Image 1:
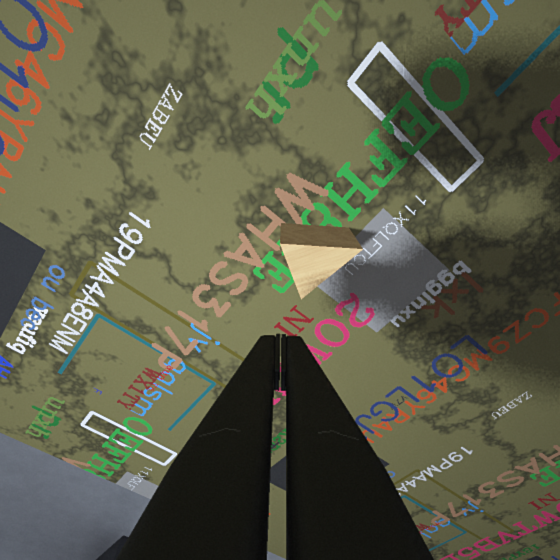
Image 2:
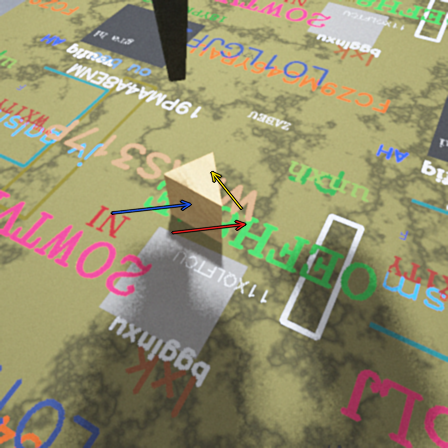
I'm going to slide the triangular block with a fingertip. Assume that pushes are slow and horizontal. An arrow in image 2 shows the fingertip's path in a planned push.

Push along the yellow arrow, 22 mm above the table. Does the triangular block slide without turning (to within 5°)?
No
